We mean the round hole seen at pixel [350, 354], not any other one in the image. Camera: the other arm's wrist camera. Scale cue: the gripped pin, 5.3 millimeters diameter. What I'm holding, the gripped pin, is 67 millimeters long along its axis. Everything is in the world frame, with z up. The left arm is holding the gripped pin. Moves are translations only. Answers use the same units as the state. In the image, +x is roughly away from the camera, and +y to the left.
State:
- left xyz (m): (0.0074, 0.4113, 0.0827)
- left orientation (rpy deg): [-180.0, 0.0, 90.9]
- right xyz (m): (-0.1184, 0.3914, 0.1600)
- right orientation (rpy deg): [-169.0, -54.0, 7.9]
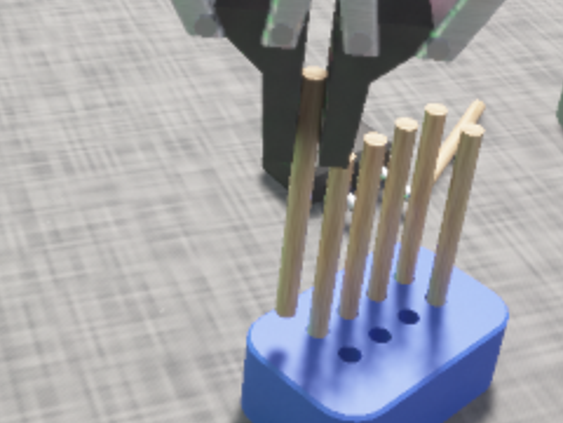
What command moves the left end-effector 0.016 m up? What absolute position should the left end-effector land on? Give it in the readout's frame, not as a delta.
(0.0074, 0.4113, 0.0987)
